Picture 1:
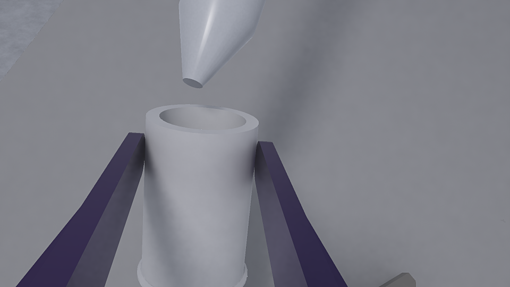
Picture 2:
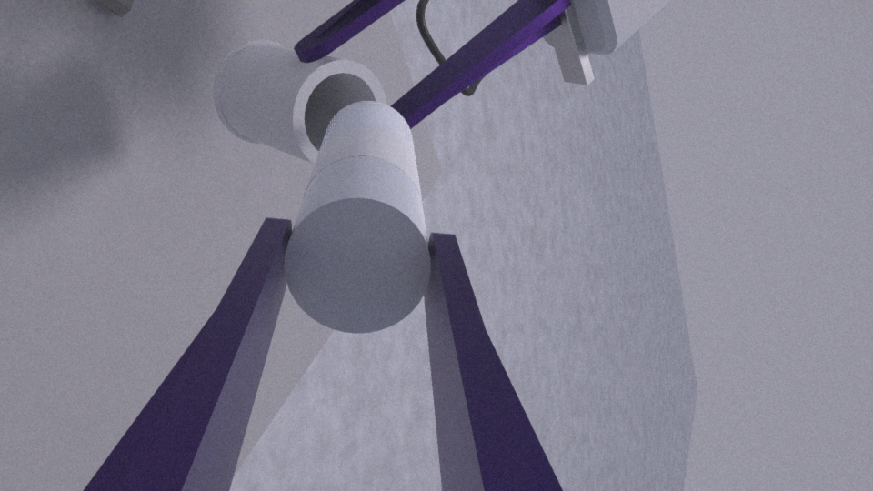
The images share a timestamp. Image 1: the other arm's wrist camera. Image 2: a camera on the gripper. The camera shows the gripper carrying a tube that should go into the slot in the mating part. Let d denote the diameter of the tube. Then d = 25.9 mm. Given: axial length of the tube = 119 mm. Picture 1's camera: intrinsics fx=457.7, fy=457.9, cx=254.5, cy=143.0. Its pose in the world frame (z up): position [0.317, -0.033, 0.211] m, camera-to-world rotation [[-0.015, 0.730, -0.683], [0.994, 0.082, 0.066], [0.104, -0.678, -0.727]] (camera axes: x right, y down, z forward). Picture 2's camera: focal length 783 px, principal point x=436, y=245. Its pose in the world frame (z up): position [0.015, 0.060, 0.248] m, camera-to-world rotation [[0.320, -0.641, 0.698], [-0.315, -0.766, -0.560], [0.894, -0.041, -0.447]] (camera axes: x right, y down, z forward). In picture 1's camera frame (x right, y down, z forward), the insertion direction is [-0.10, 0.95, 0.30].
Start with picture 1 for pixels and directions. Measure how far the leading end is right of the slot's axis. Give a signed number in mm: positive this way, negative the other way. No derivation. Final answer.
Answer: -4

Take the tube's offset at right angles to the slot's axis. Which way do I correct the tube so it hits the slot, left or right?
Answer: right

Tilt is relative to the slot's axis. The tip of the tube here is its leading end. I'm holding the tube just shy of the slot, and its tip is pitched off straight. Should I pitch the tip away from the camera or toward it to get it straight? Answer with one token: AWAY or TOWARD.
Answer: AWAY

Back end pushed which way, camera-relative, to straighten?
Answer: Toward the camera.

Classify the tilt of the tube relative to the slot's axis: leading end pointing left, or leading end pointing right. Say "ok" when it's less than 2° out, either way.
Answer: Left

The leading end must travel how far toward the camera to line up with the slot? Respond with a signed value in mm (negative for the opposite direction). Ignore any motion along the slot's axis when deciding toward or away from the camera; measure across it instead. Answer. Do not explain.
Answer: -2

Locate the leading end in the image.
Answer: x=192, y=83

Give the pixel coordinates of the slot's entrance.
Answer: x=203, y=117

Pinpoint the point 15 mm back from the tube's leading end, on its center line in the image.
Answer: x=208, y=41

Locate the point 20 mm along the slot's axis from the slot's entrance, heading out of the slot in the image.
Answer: x=207, y=55

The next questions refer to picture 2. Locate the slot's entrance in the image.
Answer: x=341, y=116

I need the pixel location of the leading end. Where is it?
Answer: x=370, y=128

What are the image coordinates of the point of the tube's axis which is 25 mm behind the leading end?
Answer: x=368, y=146

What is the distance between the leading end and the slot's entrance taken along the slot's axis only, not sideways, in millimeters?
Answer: 11

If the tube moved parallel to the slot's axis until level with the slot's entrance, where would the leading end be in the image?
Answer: x=351, y=122

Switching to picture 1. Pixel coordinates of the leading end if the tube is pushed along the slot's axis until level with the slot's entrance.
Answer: x=190, y=118

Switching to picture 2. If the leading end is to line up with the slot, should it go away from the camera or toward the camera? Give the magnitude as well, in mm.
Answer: 4 mm toward

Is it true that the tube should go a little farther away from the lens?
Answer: No

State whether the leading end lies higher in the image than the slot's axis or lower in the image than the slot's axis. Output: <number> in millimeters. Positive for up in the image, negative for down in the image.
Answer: -1

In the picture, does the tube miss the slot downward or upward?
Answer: It misses downward in the picture.
